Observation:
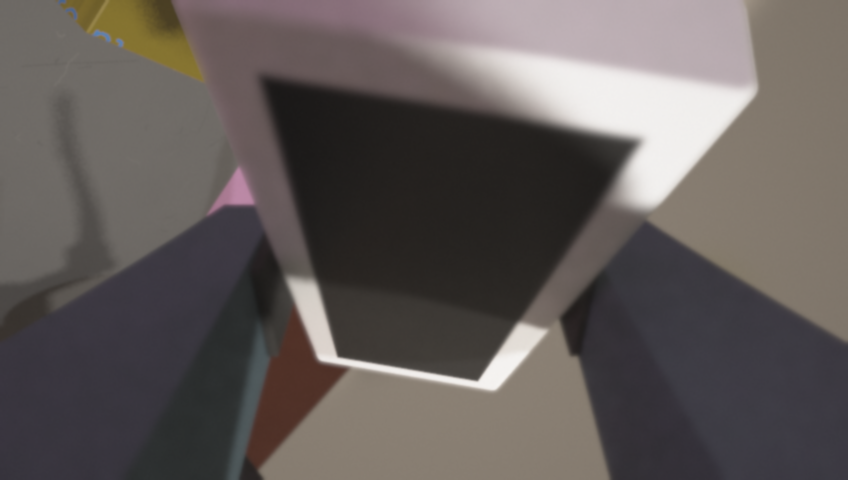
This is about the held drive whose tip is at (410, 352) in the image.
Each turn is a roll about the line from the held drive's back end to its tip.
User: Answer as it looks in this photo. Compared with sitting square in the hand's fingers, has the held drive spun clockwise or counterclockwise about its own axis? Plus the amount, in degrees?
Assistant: clockwise, 9 degrees
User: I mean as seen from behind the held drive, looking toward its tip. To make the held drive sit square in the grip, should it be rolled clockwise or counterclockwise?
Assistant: counterclockwise
